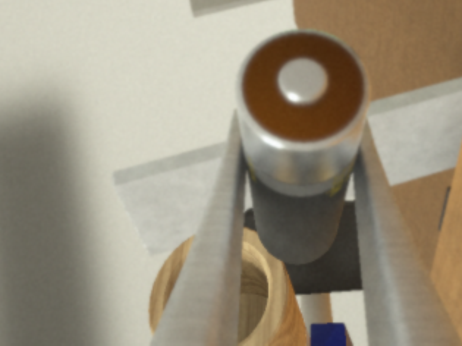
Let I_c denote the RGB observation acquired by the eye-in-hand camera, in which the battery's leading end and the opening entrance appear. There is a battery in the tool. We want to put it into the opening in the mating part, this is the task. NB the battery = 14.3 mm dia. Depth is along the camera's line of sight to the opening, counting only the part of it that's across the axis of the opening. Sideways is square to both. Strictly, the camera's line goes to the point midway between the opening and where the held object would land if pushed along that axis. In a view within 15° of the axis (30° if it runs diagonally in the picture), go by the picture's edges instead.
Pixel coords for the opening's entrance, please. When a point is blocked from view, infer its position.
[217, 292]

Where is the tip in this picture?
[296, 220]

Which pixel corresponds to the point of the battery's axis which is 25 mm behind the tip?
[299, 169]

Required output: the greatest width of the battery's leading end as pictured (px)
85

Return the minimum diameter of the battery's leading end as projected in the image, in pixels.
82

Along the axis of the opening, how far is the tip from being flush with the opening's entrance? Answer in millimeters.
3.2 mm

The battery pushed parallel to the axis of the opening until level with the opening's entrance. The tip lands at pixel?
[299, 229]

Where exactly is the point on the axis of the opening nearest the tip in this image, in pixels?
[213, 284]

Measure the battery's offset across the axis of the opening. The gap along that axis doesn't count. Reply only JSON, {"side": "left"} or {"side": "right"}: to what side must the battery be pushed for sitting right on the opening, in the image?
{"side": "left"}

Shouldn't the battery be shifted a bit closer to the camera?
Yes

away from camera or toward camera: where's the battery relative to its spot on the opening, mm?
away from camera, 3.5 mm

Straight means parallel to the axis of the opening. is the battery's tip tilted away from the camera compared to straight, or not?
yes

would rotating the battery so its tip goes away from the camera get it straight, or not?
no

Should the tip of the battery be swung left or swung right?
It should be swung right.

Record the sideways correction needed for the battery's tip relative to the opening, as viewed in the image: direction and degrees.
Right, 3°

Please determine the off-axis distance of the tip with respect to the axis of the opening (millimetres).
17.1
